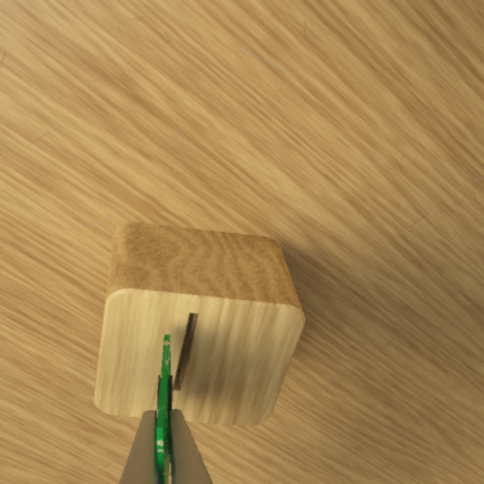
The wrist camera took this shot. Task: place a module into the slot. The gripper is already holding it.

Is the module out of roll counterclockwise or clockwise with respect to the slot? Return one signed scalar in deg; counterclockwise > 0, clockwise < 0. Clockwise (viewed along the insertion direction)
10
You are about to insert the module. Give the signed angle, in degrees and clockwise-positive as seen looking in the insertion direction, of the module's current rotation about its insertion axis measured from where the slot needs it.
-10°
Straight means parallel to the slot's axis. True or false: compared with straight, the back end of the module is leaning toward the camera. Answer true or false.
true
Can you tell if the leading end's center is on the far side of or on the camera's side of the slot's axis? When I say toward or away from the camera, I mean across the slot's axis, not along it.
Far side
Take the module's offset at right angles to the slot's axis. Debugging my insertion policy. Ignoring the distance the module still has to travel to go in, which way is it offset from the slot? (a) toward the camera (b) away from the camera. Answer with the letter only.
b
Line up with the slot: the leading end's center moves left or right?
Right
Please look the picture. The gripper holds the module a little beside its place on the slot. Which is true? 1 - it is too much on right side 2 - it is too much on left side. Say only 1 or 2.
2
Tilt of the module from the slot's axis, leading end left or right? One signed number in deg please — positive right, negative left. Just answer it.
4
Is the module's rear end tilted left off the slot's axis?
Yes
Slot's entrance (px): (185, 354)
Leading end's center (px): (168, 379)
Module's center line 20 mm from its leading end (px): (164, 436)
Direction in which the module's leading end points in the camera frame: [0.06, -0.34, 0.94]
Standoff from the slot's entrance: 6.9 mm
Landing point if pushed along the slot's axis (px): (167, 360)
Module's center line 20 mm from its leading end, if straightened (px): (170, 445)
